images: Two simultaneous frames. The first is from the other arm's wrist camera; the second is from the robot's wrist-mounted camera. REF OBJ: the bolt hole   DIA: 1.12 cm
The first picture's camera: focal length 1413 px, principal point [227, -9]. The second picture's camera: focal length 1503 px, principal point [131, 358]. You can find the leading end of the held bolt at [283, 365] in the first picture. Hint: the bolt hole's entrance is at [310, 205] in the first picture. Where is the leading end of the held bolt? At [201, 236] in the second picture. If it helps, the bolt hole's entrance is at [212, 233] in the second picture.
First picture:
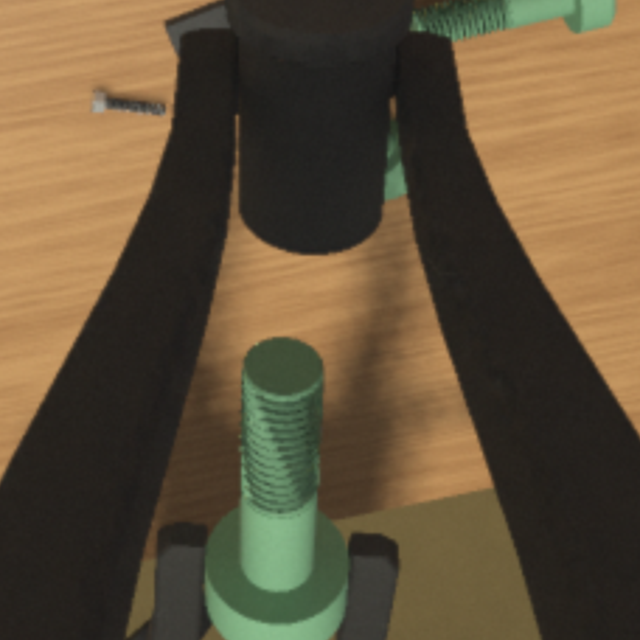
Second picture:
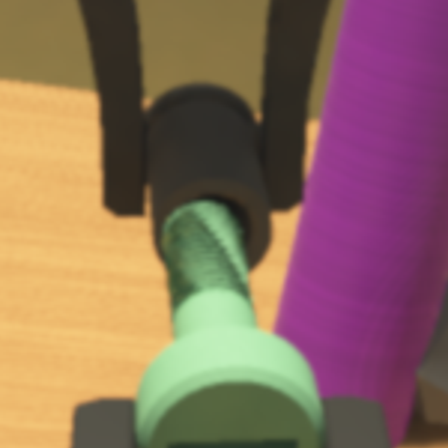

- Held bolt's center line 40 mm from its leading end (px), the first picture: [276, 575]
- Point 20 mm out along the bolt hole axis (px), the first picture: [305, 327]
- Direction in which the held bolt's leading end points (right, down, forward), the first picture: [0.00, -0.84, -0.54]
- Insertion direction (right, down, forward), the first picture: [0.00, -0.84, -0.54]
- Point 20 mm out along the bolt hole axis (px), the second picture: [224, 308]
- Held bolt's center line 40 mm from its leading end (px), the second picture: [228, 422]
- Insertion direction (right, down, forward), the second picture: [-0.03, -0.54, 0.84]
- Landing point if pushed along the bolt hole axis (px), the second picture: [192, 176]
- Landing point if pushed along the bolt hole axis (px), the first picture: [286, 258]
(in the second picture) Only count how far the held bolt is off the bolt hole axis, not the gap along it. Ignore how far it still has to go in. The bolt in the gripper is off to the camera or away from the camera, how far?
To the camera, 9 mm.
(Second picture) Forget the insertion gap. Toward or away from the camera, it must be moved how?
Away from the camera
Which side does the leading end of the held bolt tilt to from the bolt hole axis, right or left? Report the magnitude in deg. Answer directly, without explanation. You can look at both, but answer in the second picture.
0.0 degrees
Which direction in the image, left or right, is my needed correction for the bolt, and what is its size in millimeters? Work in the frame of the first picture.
Right, 3 mm
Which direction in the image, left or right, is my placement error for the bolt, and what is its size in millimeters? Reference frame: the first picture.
Left, 3 mm
